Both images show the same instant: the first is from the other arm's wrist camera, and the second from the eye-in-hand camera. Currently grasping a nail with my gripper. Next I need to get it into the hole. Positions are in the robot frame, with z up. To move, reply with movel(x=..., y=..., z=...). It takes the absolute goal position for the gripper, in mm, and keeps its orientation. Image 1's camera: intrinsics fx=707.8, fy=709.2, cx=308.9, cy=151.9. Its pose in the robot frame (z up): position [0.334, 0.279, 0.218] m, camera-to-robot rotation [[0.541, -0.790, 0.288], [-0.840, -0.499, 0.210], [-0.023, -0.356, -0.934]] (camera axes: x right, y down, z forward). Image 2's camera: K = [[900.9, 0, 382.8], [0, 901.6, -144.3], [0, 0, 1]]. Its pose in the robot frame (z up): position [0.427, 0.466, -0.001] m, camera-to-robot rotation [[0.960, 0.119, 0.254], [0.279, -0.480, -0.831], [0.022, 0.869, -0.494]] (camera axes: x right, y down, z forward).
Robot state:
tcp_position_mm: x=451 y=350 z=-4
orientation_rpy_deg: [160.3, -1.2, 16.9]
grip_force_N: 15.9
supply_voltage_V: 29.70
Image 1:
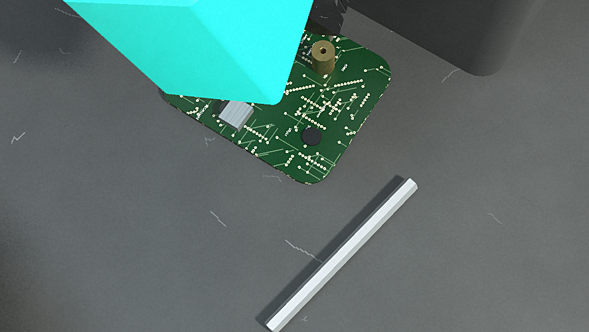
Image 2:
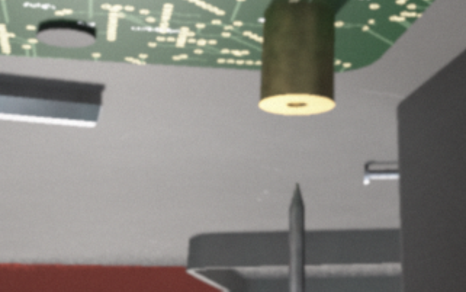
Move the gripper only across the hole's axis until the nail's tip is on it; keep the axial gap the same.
movel(x=450, y=353, z=-4)
